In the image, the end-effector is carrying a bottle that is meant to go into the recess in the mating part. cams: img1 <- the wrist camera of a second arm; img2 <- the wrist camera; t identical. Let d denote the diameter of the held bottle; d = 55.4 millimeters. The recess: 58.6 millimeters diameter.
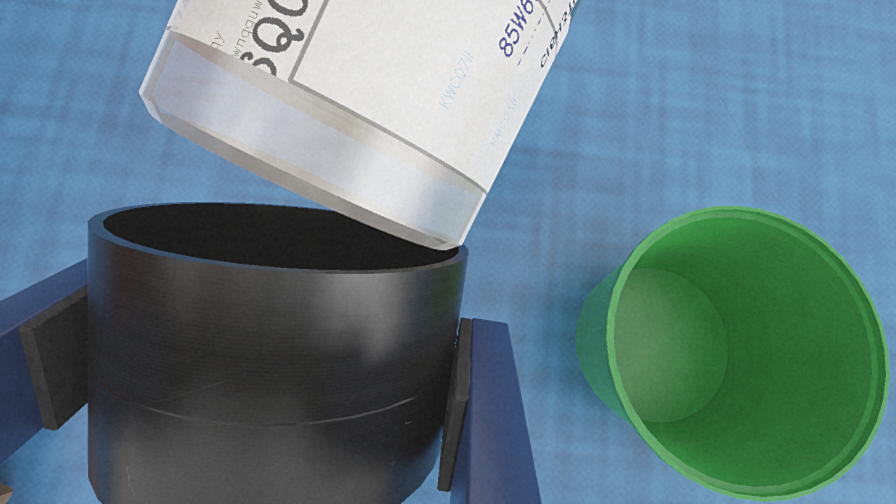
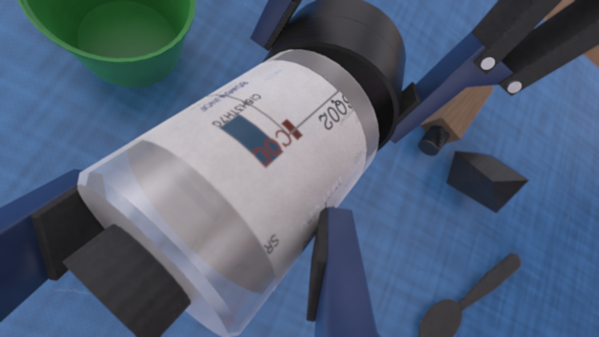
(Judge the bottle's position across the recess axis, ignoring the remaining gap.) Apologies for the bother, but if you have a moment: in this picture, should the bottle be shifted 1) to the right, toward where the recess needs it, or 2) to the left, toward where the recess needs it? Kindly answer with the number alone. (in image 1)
2

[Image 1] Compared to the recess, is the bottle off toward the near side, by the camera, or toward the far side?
Toward the near side, 3.7 mm.

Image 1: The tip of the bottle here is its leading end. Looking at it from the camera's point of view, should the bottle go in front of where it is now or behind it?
behind

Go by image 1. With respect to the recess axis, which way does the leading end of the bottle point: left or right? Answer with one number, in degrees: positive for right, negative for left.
-19

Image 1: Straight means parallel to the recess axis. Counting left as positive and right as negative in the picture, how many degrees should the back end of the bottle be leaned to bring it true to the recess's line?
19°
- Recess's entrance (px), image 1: [301, 228]
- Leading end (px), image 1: [314, 184]
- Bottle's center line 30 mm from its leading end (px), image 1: [389, 24]
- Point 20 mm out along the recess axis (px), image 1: [310, 117]
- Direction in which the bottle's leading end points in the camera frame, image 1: [-0.44, 0.89, 0.07]
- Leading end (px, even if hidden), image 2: [314, 118]
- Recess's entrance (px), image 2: [321, 112]
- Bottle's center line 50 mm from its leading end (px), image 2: [223, 200]
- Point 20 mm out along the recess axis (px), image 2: [308, 145]
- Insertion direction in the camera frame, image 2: [0.28, -0.74, 0.62]
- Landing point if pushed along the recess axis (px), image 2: [320, 104]
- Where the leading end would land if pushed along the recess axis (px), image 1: [310, 232]
